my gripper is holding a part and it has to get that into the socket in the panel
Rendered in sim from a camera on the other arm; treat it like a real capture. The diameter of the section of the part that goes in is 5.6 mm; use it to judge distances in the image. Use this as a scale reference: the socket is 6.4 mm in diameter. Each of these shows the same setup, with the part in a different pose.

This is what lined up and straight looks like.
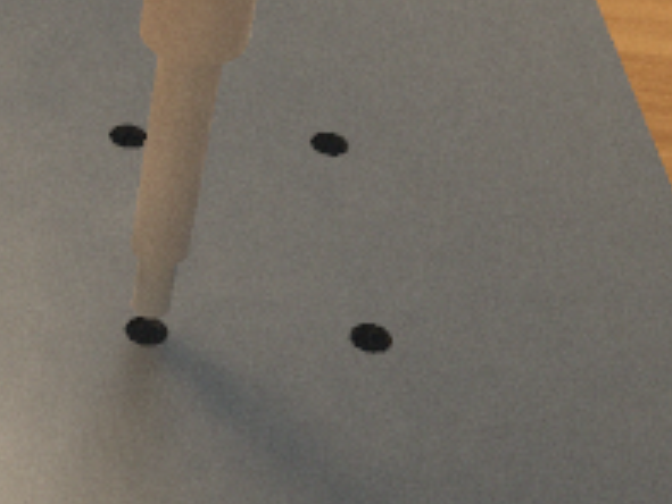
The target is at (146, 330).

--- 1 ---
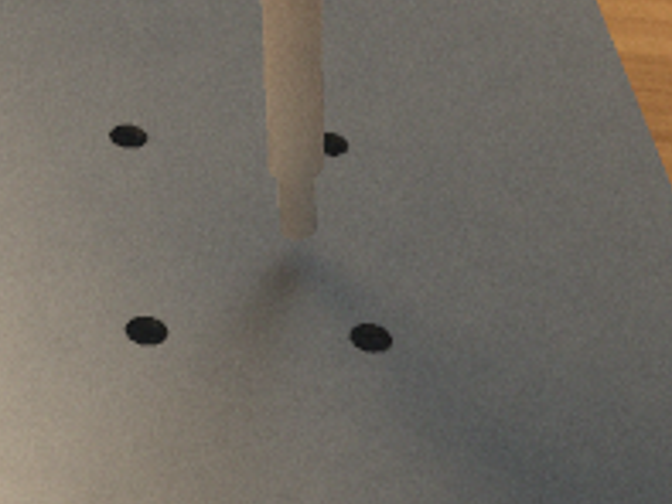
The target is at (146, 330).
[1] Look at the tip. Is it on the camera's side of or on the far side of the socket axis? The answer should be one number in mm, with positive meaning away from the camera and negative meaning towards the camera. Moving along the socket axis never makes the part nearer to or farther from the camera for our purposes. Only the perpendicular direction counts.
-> 23.7
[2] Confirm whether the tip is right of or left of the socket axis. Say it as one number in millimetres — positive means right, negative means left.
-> 19.2
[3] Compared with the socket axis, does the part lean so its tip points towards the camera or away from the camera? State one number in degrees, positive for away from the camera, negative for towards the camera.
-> -4
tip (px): (298, 229)
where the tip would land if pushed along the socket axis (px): (293, 251)
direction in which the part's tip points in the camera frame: [0.14, 0.72, 0.68]

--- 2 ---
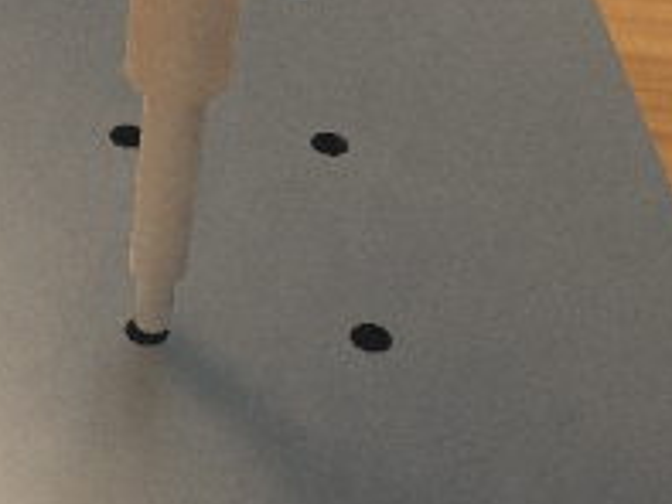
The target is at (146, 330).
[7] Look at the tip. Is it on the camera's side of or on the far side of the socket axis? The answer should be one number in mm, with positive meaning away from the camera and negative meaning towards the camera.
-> 1.5
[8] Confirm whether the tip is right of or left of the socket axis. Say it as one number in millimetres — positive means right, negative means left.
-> 0.6
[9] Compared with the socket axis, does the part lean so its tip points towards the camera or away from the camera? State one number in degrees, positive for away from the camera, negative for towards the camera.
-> 4
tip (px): (152, 320)
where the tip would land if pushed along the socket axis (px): (151, 324)
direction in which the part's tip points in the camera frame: [0.00, 0.59, 0.81]

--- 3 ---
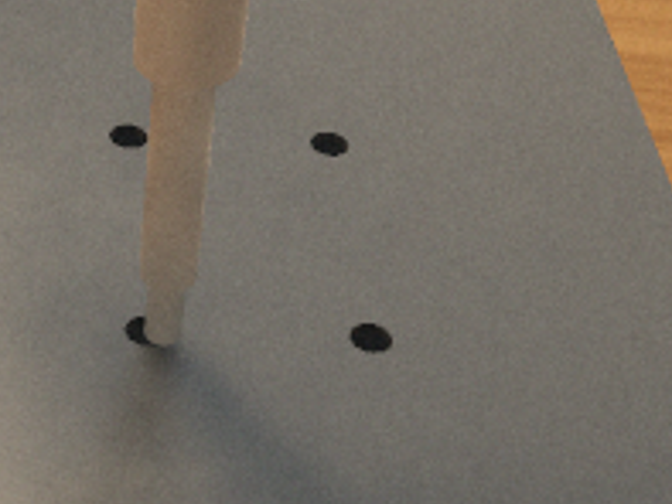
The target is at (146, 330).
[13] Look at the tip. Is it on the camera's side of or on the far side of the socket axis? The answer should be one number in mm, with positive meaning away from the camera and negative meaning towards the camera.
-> -1.9
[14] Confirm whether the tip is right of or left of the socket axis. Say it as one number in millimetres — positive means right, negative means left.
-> 2.4
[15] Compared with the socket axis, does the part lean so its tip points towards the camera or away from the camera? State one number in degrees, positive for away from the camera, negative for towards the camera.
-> -1
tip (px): (162, 332)
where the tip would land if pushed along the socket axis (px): (161, 342)
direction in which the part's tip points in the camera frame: [0.00, 0.67, 0.74]

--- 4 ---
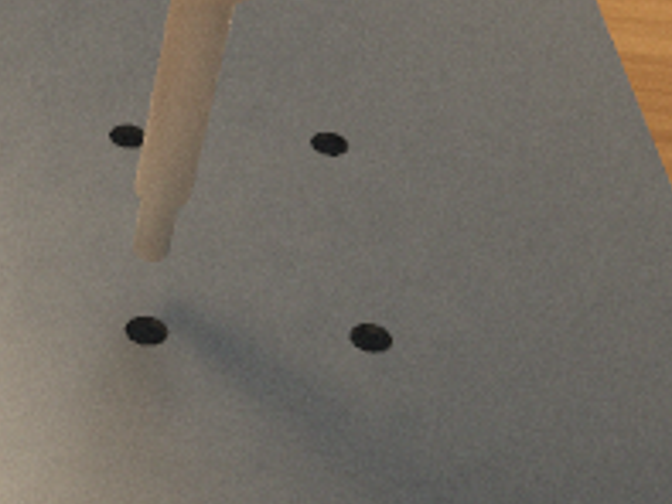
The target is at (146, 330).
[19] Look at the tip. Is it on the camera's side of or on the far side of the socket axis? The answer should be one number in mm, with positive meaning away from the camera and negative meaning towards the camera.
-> 9.0
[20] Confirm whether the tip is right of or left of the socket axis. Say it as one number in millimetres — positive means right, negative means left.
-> -1.3
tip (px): (150, 249)
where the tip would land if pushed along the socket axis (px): (144, 289)
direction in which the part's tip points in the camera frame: [-0.10, 0.64, 0.76]
